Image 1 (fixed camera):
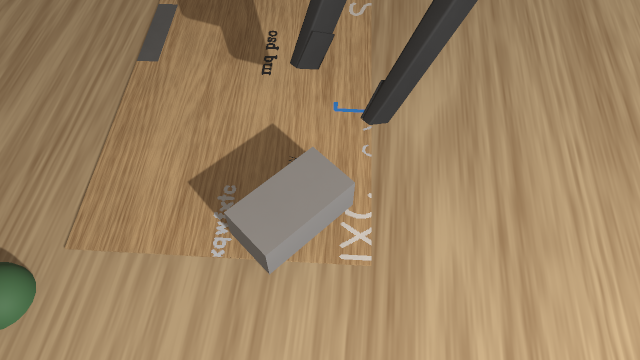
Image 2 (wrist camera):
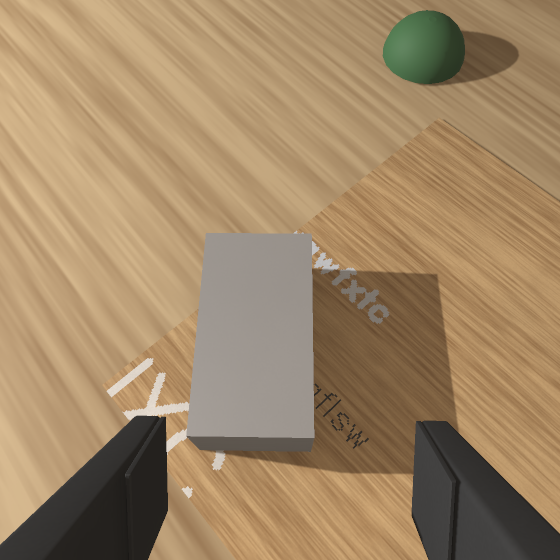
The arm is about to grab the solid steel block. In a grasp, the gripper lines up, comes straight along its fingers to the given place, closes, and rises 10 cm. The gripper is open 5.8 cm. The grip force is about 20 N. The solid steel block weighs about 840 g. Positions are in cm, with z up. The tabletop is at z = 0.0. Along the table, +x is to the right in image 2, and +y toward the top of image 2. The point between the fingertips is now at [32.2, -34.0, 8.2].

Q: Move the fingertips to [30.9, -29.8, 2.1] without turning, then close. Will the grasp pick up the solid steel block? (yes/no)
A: yes

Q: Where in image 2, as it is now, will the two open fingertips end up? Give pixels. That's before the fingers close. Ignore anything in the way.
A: [179, 371] and [331, 373]

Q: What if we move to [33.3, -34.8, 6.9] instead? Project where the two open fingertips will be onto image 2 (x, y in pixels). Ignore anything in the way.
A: [220, 505] and [451, 510]

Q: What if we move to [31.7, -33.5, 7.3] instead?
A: [160, 450] and [387, 455]
